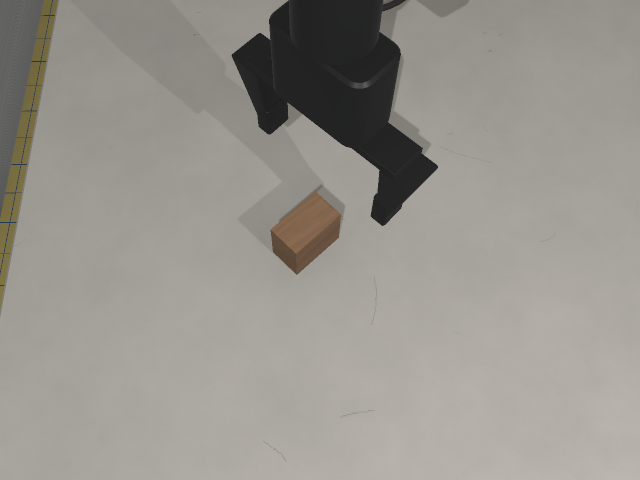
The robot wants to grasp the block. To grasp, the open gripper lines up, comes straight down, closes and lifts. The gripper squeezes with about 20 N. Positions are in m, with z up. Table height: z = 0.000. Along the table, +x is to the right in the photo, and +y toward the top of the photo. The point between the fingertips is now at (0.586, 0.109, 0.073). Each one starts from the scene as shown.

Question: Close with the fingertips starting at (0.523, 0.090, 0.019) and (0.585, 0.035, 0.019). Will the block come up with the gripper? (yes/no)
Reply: no

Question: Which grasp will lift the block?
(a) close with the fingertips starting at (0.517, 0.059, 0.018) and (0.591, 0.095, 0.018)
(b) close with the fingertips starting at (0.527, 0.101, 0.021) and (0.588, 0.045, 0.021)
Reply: (b)

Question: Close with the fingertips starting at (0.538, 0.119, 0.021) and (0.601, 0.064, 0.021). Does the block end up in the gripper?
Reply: Yes

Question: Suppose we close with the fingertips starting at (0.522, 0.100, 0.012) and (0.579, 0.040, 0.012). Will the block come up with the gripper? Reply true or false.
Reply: false

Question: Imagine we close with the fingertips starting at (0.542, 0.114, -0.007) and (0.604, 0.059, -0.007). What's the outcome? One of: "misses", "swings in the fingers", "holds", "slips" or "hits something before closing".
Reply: hits something before closing

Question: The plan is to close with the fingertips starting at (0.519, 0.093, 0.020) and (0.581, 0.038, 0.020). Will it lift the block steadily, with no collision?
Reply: No
